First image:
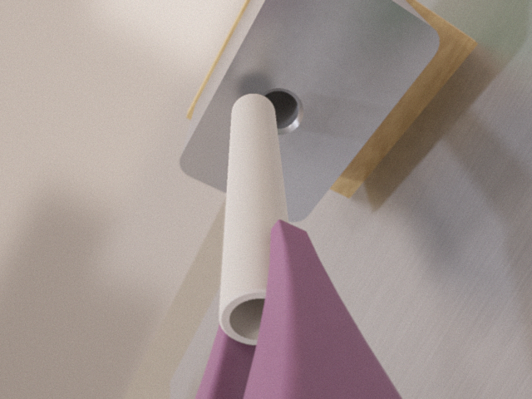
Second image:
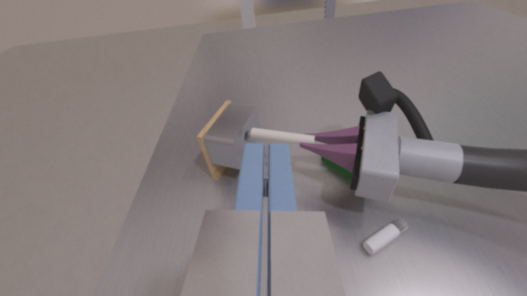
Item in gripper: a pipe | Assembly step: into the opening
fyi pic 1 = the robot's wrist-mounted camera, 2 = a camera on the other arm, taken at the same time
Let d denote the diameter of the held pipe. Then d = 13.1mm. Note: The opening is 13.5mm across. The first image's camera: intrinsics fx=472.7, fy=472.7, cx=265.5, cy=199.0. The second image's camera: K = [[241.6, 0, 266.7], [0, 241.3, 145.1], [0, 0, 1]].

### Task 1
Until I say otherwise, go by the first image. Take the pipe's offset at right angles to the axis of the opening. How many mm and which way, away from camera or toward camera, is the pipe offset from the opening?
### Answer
3.8 mm toward the camera.

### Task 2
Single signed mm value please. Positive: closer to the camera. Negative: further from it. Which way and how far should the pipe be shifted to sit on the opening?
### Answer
-3.8

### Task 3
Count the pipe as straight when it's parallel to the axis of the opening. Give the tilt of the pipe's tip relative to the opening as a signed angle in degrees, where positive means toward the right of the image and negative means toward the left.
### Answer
-2°

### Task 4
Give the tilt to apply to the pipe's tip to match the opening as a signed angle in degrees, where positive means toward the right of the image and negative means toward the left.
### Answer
+2°

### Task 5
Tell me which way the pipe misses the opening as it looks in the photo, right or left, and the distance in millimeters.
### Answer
Left, 7.7 millimeters

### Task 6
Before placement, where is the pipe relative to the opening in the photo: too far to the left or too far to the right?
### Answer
It's too far to the left.

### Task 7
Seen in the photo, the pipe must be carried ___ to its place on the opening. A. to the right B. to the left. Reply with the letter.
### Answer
A

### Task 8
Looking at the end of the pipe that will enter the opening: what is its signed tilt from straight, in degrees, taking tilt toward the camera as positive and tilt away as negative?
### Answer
-2°

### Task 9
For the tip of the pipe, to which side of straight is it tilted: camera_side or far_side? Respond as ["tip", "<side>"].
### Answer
["tip", "far_side"]

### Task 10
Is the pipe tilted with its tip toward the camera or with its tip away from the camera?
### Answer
It's tilted 2° with its tip away from the camera.
